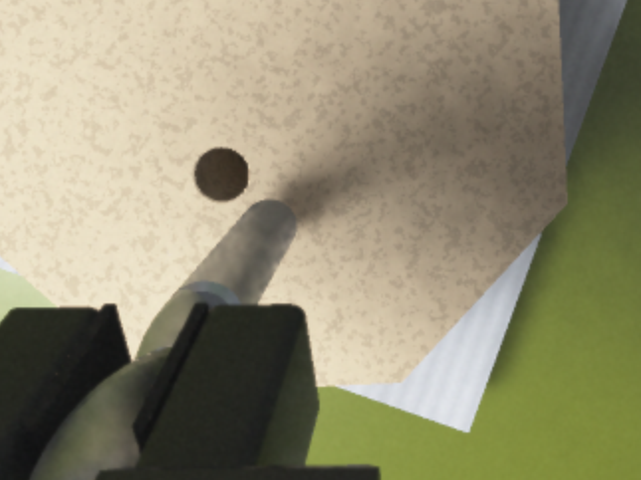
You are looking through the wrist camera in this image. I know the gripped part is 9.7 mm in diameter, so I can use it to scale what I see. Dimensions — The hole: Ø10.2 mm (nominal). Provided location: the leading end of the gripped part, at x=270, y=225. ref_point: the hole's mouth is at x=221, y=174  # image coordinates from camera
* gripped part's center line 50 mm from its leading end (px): x=184, y=346
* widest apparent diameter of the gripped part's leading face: 45 px
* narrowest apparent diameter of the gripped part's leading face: 43 px
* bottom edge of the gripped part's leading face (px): x=270, y=246
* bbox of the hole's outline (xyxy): [194, 147, 248, 201]
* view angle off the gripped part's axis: 19°
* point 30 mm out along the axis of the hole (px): x=146, y=218
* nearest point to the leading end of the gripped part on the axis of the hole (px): x=207, y=183
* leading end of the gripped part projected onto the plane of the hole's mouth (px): x=281, y=214
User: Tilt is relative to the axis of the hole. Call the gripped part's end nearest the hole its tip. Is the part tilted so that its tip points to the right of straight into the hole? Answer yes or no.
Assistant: no
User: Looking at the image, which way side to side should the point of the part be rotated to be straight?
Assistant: Right
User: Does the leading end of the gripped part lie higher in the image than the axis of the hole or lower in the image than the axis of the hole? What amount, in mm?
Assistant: lower, 7.5 mm
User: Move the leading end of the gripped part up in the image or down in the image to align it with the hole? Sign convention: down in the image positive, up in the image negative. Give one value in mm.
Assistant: -7.5
